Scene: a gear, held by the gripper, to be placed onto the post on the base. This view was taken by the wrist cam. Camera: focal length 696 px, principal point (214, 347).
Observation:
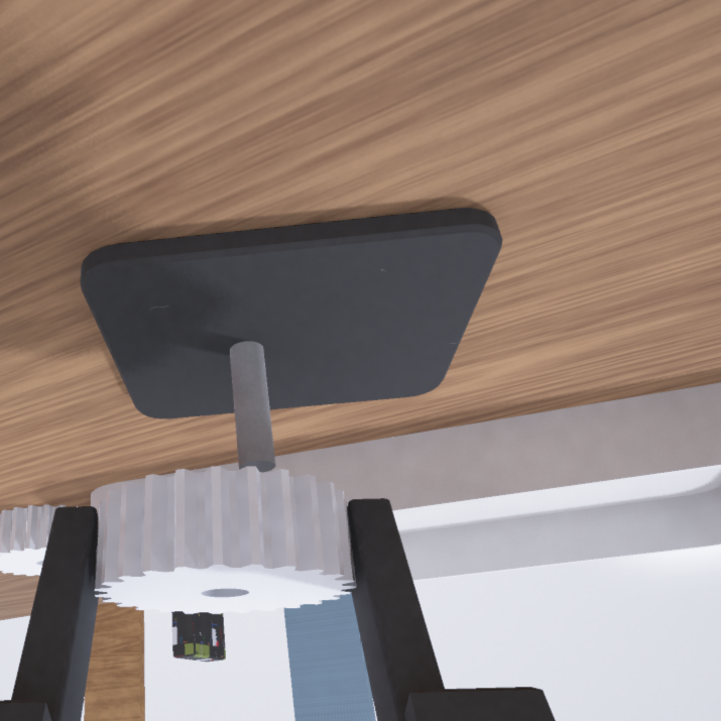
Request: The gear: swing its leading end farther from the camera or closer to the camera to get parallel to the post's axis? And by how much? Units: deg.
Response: 0 degrees

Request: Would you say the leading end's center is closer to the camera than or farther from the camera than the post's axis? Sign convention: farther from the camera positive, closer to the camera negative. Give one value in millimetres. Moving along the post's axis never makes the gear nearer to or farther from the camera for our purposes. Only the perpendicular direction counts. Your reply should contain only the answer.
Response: -1
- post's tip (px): (257, 467)
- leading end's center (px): (222, 507)
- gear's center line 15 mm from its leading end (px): (225, 588)
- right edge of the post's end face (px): (275, 465)
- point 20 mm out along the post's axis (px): (266, 569)
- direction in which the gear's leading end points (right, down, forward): [-0.02, -0.87, 0.49]
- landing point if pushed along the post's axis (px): (220, 468)
